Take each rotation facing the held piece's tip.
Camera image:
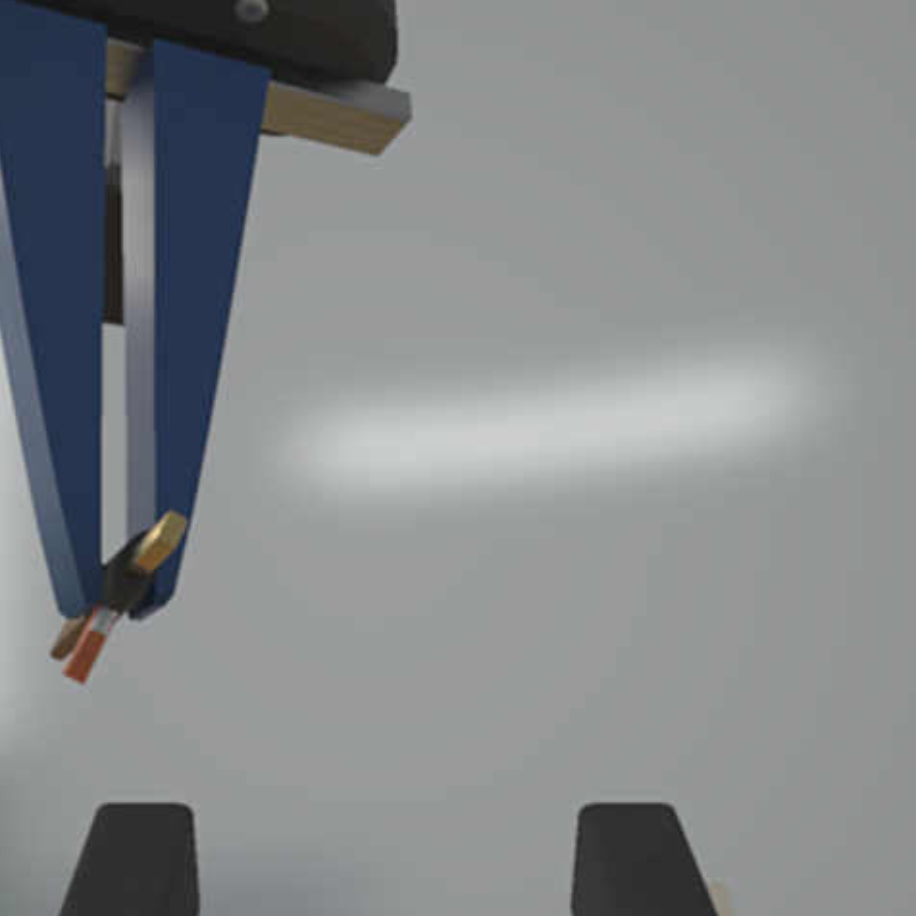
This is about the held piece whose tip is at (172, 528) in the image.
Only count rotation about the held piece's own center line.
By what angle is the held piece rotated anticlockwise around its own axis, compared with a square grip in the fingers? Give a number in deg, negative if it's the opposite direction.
-27

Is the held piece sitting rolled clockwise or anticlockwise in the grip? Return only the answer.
Clockwise
